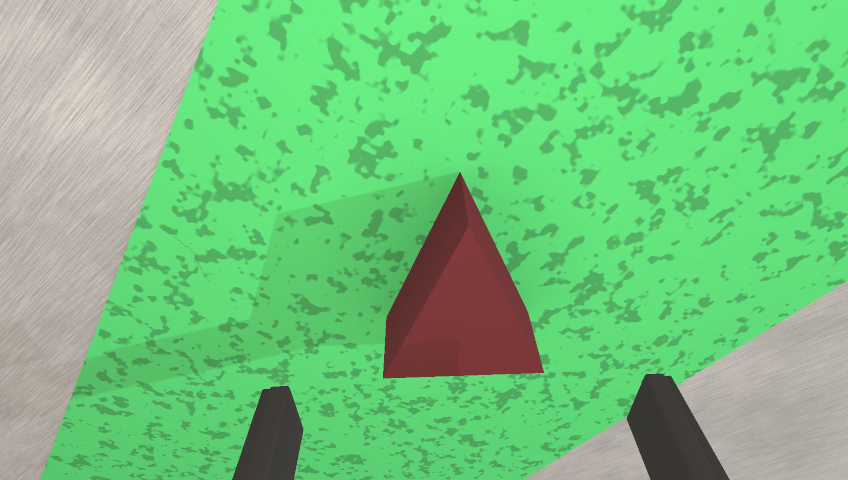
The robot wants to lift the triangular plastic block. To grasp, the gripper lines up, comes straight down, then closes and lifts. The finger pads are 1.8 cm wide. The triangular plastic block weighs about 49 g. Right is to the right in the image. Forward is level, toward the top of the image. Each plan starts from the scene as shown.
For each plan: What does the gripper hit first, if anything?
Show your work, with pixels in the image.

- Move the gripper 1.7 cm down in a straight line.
Path of the gripper's tip: (465, 402) to (460, 354)
Height above the table: 5.5 cm to 3.8 cm
Nothing is in the way.
Answer: Nothing

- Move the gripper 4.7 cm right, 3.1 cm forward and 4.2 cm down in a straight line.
Path of the gripper's tip: (465, 402) to (610, 221)
Height above the table: 5.5 cm to 1.3 cm
After 5.4 cm, a finger hits the triangular plastic block at (425, 303).
Answer: The triangular plastic block

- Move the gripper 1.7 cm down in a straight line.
Path of the gripper's tip: (465, 402) to (460, 352)
Height above the table: 5.5 cm to 3.8 cm
Nothing is in the way.
Answer: Nothing
